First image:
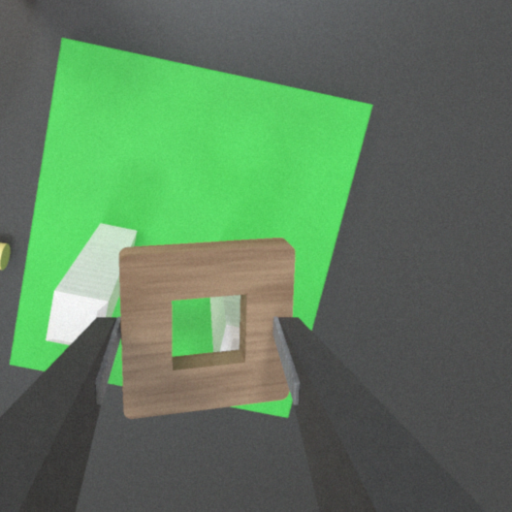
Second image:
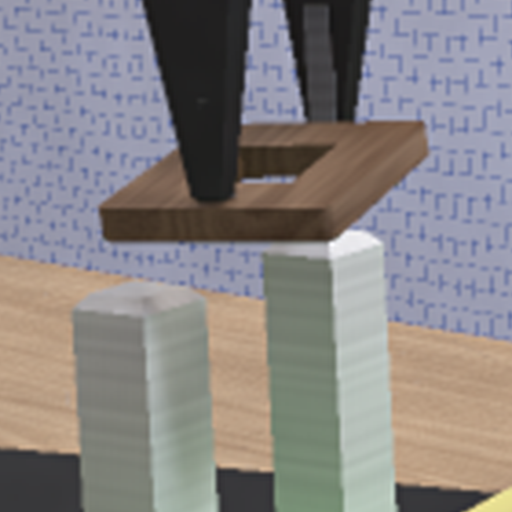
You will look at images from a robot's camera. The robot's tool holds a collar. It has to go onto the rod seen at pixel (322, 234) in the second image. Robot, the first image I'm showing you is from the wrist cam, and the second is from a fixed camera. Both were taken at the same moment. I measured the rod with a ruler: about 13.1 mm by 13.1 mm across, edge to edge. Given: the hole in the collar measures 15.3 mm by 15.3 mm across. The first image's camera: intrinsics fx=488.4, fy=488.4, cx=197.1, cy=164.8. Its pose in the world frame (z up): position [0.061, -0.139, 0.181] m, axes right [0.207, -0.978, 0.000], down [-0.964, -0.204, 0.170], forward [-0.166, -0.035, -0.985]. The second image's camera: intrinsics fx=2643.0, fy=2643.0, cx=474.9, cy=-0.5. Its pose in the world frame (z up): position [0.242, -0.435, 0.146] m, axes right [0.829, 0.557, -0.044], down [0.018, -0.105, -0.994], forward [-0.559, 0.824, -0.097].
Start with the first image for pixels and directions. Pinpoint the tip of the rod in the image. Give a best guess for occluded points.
[74, 325]

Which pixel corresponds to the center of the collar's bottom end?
[204, 320]

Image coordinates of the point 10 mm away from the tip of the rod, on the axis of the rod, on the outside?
[63, 347]

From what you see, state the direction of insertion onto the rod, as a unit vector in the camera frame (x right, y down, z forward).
[0.00, -0.17, 0.99]

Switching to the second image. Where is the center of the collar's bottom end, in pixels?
[270, 197]

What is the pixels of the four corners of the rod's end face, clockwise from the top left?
[279, 238], [316, 227], [364, 231], [328, 242]

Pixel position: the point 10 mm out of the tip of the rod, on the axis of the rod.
[318, 169]

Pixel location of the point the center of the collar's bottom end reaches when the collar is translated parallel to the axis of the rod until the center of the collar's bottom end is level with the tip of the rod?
[274, 277]

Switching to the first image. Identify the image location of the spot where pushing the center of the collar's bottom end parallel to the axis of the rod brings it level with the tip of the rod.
[204, 296]

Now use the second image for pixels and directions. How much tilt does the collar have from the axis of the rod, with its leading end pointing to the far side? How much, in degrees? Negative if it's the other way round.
9

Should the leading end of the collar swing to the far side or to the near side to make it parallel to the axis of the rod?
near side

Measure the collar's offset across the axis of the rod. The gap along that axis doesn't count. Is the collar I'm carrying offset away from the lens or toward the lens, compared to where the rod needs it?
It's offset toward the lens.

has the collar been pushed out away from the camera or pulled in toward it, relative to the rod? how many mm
pulled in toward the camera, 30.7 mm

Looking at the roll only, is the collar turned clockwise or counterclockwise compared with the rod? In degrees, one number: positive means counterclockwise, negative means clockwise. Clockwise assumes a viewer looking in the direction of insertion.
12

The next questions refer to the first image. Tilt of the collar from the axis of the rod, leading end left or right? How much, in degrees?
left, 11 degrees

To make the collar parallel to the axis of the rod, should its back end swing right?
no
